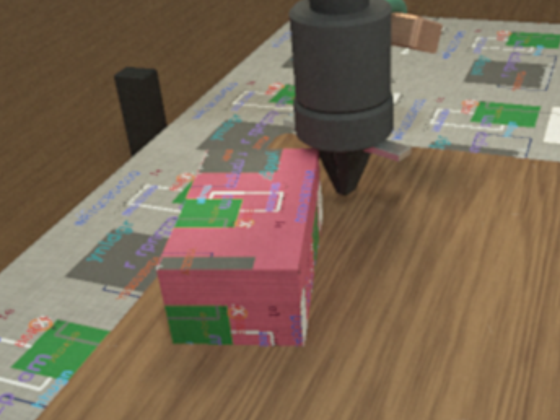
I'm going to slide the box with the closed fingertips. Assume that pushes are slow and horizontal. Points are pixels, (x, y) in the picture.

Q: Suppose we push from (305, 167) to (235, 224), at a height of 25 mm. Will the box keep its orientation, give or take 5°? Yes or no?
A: No

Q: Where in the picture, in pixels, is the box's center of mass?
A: (250, 238)
